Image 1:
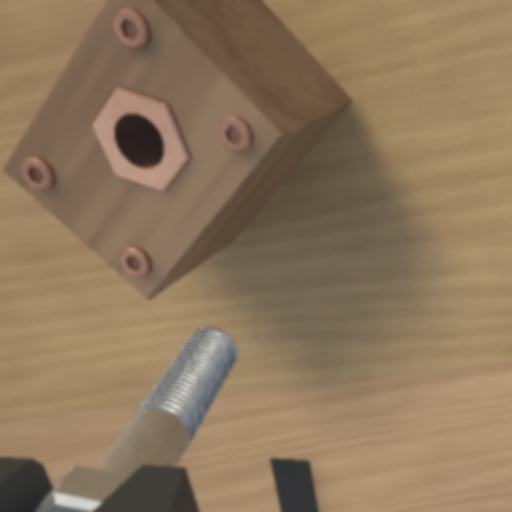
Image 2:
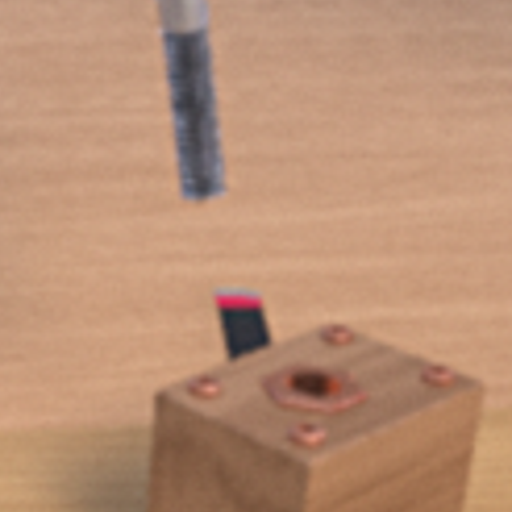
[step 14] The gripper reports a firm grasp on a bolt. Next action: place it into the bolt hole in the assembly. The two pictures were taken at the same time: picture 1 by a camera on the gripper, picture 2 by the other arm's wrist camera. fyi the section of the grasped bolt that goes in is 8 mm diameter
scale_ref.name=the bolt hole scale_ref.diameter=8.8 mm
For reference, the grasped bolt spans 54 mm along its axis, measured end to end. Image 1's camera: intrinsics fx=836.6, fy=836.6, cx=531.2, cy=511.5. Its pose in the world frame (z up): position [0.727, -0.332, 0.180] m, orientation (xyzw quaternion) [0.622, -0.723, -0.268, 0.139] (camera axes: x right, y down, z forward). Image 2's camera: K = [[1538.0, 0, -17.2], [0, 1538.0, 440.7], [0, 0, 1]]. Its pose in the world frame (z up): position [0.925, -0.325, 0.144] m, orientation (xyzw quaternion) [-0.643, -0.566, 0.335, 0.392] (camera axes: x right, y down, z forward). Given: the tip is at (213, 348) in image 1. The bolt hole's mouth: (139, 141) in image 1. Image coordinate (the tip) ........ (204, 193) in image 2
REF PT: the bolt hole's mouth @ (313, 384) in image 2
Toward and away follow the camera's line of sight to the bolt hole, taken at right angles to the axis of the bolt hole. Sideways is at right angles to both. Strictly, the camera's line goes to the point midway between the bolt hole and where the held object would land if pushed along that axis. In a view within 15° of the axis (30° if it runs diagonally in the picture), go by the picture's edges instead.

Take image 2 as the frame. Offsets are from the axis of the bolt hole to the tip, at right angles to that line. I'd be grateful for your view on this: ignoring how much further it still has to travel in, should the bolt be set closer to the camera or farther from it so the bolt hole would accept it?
closer
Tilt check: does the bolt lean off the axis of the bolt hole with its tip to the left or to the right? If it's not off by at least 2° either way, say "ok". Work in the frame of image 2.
right
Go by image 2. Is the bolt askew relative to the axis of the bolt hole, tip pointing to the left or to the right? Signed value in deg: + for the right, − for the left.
+10.7
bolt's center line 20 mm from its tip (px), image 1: (177, 406)
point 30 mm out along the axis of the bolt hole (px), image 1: (27, 184)
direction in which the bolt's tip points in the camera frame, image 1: [-0.05, -0.57, 0.82]
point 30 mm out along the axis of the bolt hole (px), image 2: (336, 202)
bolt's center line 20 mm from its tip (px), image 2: (190, 75)
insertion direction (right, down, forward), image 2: [-0.01, 0.88, 0.47]
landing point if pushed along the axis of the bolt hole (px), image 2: (194, 313)
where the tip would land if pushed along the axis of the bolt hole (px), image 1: (265, 301)
